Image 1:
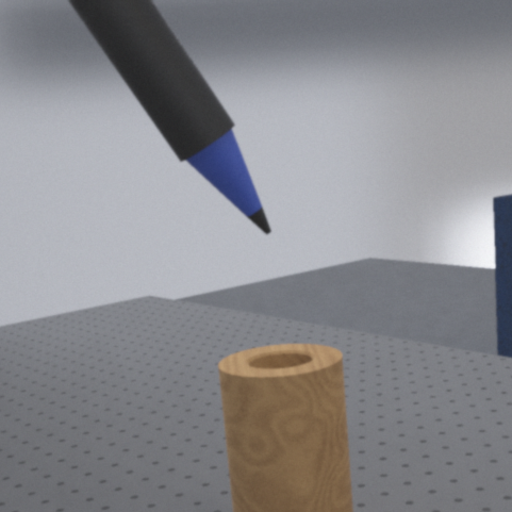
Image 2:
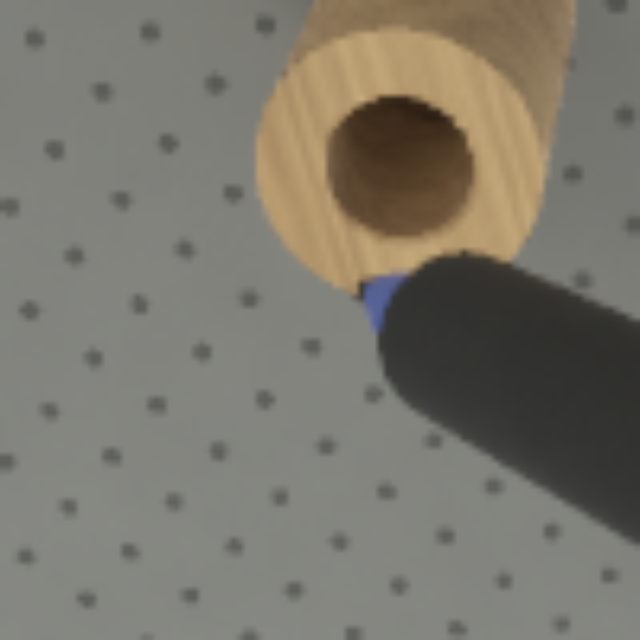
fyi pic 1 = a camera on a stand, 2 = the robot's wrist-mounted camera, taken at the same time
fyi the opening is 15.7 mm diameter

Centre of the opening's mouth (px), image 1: x=280, y=359
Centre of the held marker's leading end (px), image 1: x=268, y=232
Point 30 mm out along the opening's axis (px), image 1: x=269, y=236
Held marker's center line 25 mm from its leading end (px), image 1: x=207, y=142
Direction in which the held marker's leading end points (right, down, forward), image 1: [0.53, 0.79, 0.31]
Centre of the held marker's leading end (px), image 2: x=363, y=286
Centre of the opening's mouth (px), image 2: x=399, y=169
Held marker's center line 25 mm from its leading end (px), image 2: x=460, y=337
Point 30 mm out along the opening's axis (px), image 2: x=363, y=282
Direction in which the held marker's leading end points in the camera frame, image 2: [-0.42, -0.27, 0.87]
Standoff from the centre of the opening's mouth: 30.8 mm
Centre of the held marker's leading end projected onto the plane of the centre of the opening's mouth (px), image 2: x=401, y=170
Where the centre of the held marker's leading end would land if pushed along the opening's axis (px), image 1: x=279, y=359
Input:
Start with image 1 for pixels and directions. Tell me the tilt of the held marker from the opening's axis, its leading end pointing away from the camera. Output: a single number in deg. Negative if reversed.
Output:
6
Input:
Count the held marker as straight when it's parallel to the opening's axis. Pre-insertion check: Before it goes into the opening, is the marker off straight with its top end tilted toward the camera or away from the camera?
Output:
Its top end is tilted 6° toward the camera.
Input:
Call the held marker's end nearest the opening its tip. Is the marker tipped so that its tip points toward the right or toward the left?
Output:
Its tip points toward the right.
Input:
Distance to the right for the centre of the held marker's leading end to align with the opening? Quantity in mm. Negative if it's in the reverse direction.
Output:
0.2
